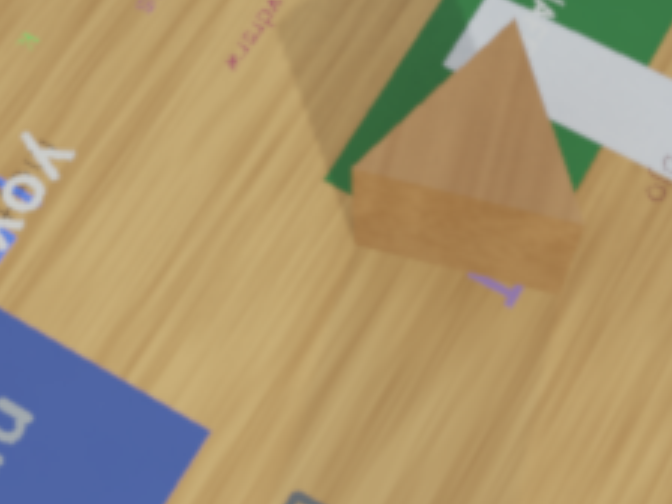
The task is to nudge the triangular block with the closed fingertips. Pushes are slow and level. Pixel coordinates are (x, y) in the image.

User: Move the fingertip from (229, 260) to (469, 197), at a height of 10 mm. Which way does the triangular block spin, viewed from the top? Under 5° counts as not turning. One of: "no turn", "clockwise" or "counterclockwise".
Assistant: no turn
